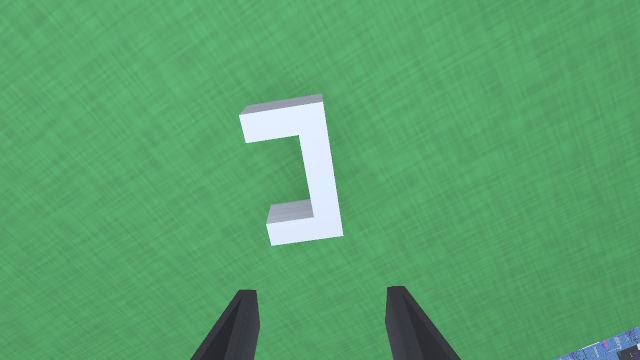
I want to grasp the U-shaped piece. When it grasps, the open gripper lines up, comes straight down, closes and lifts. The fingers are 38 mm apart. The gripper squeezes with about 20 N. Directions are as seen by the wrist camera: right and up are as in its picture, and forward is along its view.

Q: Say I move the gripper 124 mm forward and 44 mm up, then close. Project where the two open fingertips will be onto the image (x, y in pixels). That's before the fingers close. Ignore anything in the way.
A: (292, 171) and (350, 170)

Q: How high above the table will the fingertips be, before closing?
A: 16 mm

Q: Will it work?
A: Yes

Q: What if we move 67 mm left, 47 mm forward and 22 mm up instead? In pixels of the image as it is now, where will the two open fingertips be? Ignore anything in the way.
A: (121, 217) and (209, 215)

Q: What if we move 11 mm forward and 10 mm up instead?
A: (264, 266) and (379, 264)
